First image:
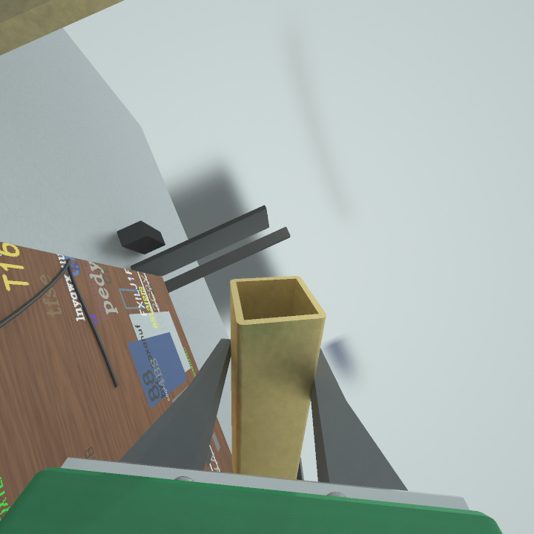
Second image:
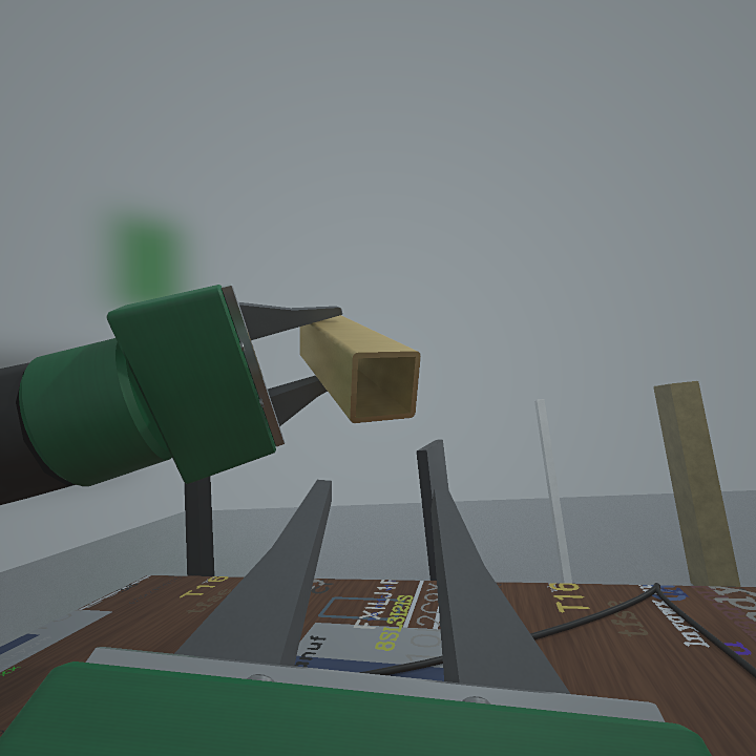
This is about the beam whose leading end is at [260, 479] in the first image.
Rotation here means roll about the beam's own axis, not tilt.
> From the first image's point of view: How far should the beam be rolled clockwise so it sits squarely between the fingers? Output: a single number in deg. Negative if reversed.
15
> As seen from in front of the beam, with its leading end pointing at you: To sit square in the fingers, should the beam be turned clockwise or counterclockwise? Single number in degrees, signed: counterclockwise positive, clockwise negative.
15
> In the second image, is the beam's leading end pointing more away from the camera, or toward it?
toward
